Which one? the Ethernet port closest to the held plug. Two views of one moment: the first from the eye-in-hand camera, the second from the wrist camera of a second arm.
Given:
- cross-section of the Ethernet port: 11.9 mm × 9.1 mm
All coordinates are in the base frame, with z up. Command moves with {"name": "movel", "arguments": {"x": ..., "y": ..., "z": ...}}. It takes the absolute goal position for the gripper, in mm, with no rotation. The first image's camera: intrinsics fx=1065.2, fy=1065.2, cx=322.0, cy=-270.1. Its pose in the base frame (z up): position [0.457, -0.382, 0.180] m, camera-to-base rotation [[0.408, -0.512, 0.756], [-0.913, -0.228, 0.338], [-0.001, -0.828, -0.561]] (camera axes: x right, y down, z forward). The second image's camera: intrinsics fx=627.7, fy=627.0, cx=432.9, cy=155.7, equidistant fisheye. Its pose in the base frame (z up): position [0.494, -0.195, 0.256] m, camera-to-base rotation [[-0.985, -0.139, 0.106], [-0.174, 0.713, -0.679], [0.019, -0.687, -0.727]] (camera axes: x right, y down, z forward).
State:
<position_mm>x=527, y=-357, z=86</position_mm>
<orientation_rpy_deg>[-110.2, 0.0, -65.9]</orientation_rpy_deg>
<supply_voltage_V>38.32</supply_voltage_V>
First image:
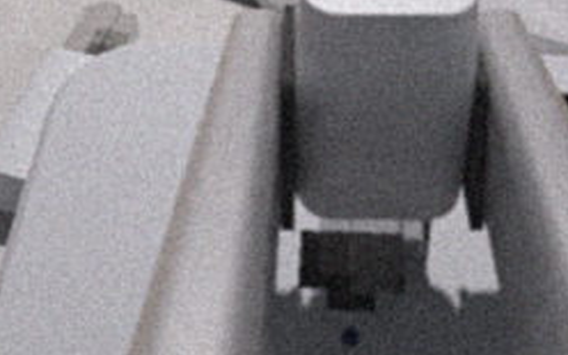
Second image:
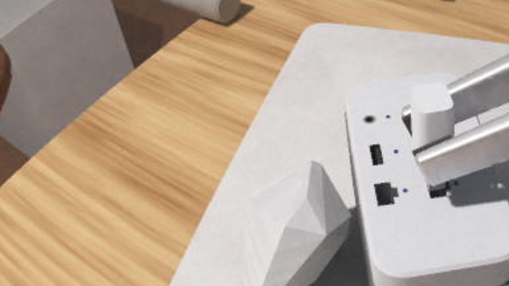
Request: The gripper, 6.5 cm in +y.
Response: {"name": "movel", "arguments": {"x": 527, "y": -292, "z": 86}}
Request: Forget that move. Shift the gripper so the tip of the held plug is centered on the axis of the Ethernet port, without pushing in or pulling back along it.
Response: {"name": "movel", "arguments": {"x": 526, "y": -355, "z": 86}}
